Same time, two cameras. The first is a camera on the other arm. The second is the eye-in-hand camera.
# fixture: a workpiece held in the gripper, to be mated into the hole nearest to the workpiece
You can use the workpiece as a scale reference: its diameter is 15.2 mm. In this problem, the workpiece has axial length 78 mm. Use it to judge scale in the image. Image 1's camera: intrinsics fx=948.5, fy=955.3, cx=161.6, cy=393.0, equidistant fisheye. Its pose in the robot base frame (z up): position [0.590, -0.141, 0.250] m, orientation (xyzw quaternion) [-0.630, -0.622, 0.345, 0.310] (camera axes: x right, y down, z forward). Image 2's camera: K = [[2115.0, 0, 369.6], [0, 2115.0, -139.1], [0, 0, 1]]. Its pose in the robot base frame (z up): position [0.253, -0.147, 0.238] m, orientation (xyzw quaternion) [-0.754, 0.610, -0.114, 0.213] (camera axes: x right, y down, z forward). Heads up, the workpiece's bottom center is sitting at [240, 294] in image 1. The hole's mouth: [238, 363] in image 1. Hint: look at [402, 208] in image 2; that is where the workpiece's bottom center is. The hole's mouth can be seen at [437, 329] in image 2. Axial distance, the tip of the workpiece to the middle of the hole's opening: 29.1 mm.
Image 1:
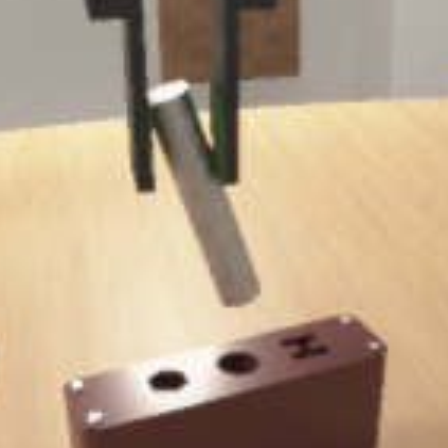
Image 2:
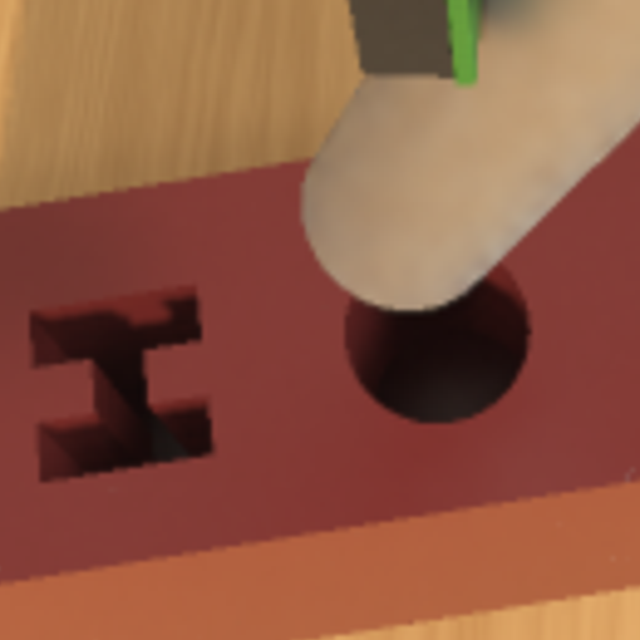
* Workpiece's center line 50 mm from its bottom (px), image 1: [194, 170]
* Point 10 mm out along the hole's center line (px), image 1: [237, 339]
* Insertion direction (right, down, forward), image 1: [0.05, 0.82, 0.57]
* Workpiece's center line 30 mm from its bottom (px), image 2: [512, 71]
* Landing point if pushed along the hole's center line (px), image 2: [427, 315]
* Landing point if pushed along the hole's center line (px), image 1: [241, 364]
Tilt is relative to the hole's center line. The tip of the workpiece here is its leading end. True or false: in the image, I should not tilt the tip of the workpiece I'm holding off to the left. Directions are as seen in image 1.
False
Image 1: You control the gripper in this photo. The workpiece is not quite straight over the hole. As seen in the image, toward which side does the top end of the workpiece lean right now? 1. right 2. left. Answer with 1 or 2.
2
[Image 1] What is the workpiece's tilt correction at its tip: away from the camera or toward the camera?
The tip needs 3° toward the camera.
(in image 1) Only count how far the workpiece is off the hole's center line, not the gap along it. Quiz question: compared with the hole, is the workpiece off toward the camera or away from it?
Toward it
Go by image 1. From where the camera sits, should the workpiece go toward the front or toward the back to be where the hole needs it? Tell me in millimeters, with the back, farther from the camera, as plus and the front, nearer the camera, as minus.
+1.0 mm
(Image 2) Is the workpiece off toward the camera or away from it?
away
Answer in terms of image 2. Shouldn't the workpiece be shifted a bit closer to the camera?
Yes
